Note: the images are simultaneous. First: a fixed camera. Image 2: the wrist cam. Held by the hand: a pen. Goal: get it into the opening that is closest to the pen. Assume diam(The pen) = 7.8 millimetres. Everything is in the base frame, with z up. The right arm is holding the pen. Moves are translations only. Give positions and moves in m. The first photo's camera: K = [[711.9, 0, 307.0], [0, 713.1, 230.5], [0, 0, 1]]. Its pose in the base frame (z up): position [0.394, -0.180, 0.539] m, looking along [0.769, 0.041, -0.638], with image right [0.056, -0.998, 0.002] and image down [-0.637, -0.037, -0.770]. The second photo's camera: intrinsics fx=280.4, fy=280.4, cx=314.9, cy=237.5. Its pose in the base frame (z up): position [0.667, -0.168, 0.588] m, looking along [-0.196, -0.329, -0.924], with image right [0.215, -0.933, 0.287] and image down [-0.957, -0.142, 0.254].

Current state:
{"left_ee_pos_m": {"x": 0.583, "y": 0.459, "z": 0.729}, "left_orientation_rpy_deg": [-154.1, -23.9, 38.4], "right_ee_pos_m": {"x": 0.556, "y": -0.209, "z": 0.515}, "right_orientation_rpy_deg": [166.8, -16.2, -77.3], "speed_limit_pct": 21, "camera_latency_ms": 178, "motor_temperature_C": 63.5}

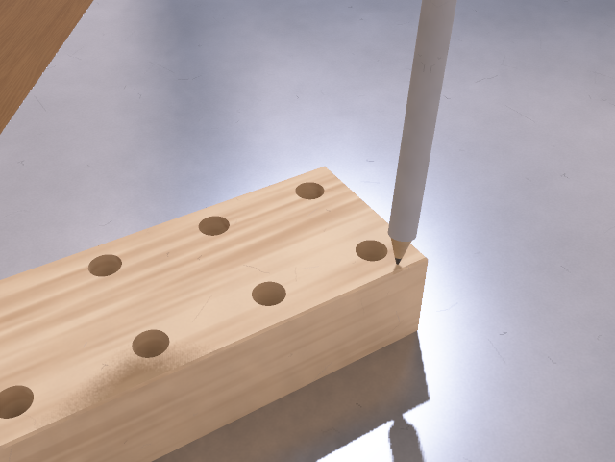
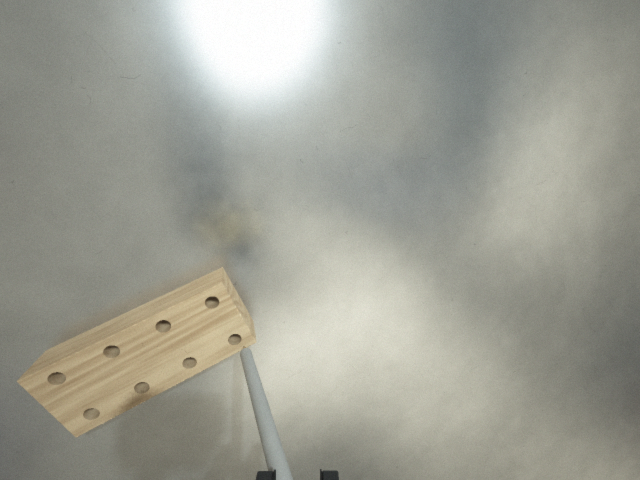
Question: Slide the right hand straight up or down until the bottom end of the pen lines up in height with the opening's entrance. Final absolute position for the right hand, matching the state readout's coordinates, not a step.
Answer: {"x": 0.556, "y": -0.209, "z": 0.515}
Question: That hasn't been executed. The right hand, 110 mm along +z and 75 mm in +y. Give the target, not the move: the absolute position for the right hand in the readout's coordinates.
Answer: {"x": 0.556, "y": -0.134, "z": 0.625}
